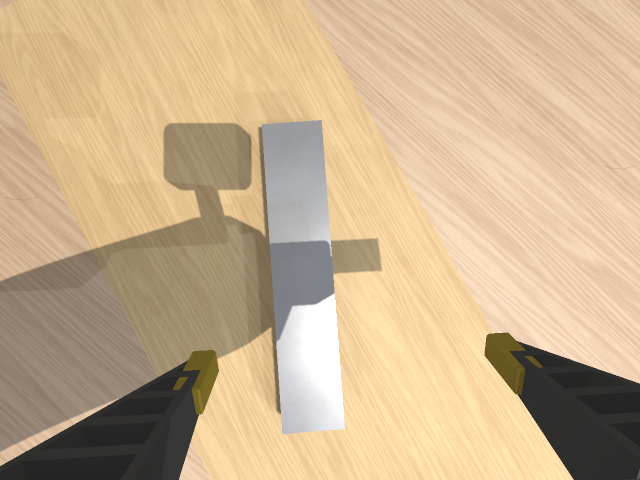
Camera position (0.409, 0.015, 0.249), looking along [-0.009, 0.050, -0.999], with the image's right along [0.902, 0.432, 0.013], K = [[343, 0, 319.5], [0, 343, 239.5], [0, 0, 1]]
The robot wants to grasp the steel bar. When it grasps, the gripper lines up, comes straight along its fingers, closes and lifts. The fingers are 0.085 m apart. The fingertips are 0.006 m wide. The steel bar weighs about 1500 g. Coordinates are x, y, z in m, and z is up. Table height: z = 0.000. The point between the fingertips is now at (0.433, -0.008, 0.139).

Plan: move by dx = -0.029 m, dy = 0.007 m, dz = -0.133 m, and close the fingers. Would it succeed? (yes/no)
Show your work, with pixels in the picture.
Open fingertips: (239, 276) and (359, 269)
Their height above the table: 0.006 m
Way in: clear.
The fingers overlap it by 0.019 m from their tips.
Width at the pads: 0.040 m
Once gripped, the pads press on it head-on.
Weight: about 1500 g
Center of mass: (303, 272)
The pads can hold that.
Answer: yes
